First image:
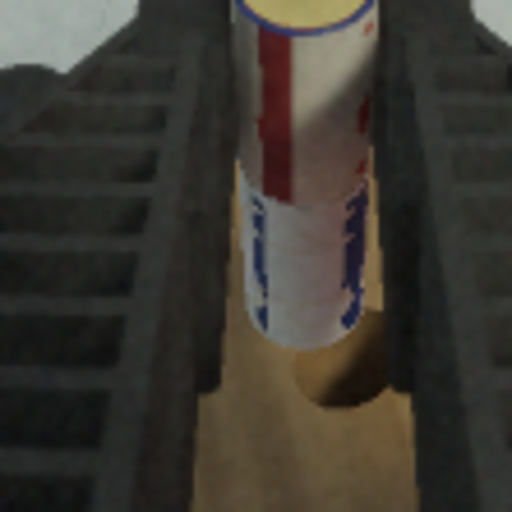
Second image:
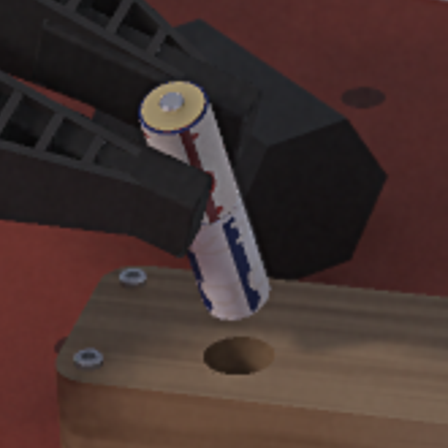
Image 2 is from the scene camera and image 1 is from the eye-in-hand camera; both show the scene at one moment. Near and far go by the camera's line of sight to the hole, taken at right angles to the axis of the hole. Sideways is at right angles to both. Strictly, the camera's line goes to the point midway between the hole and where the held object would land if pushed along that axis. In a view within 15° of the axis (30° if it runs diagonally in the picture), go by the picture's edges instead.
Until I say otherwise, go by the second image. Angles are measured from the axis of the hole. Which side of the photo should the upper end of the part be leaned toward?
The right.
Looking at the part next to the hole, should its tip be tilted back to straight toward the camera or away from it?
Its tip should be tilted back toward the camera.
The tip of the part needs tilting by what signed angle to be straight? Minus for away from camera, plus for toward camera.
+19°
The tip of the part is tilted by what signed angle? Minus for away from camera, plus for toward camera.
-19°
